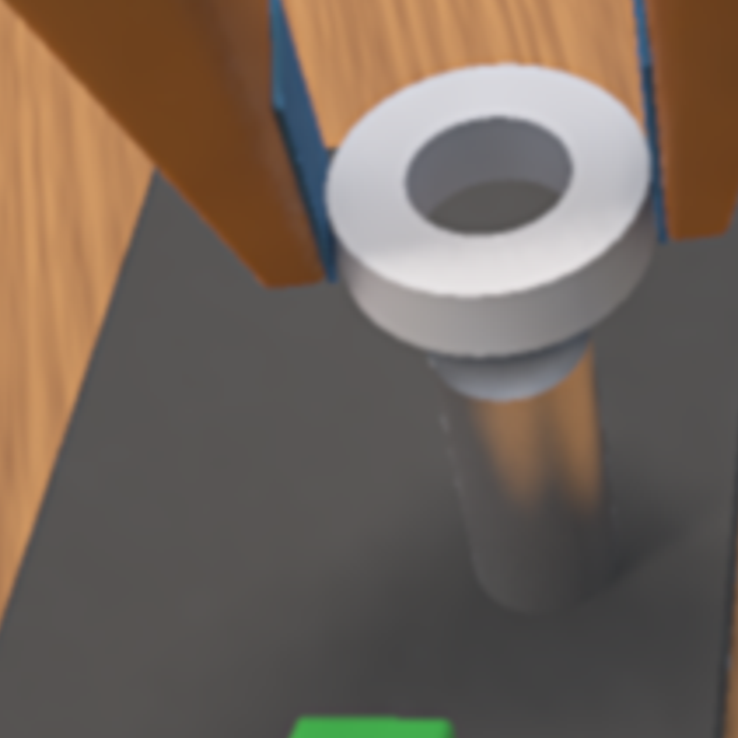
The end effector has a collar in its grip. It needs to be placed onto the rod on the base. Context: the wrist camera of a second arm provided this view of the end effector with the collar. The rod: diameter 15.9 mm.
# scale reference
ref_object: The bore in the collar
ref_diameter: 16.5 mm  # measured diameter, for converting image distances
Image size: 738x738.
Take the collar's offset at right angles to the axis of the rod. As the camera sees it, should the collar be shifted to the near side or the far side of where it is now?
the near side
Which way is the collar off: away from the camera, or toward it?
away
